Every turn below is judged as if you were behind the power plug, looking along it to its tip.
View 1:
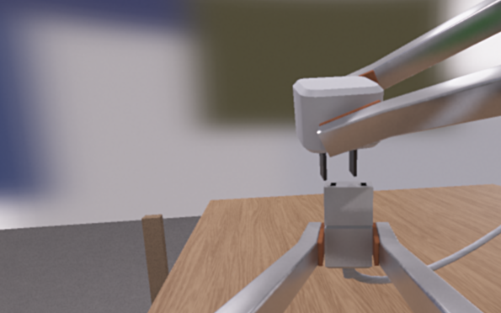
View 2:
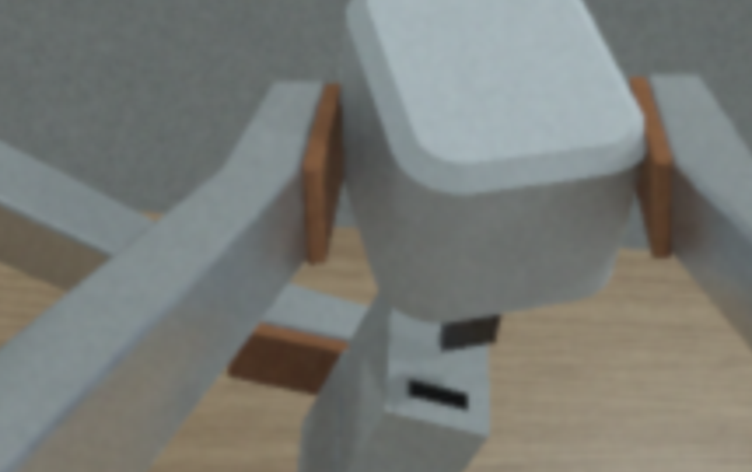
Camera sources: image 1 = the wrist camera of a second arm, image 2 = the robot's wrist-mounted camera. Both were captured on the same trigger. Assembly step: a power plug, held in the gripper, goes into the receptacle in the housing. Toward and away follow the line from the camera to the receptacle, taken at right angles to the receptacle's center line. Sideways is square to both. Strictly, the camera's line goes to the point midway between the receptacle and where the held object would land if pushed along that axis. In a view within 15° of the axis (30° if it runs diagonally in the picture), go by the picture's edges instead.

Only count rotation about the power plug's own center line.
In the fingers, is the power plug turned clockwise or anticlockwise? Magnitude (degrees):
Anticlockwise, 17 degrees

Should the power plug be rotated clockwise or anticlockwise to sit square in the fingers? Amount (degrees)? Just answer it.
Clockwise, 17 degrees
